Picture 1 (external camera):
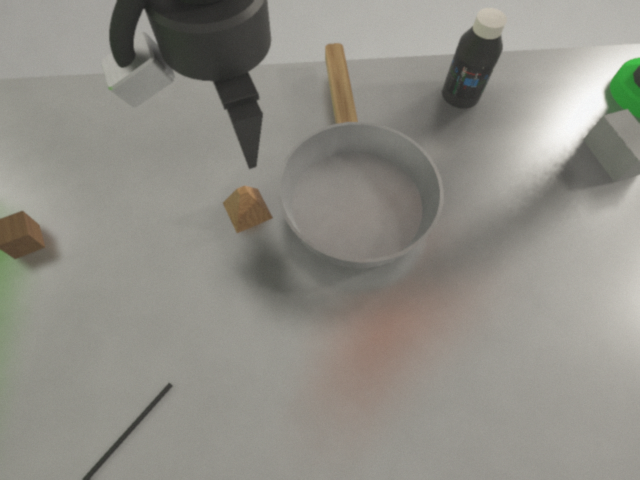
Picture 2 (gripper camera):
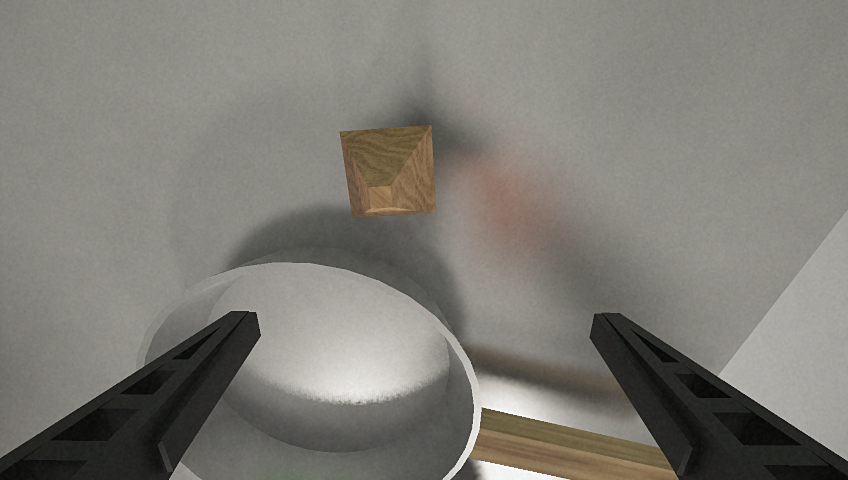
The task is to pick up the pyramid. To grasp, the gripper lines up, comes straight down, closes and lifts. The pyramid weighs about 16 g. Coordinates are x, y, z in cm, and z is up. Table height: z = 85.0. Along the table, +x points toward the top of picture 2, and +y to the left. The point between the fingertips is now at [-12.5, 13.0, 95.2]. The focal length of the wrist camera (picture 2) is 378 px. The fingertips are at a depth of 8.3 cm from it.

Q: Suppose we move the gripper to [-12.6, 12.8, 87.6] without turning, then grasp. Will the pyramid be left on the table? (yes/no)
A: yes

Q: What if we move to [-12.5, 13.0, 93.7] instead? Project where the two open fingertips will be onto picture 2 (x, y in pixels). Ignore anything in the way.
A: [283, 288] and [566, 289]

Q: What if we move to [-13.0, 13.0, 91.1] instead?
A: [313, 261] and [537, 262]

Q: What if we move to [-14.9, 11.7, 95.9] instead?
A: [319, 430] and [640, 432]

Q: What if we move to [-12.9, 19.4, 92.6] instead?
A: [78, 282] and [329, 284]
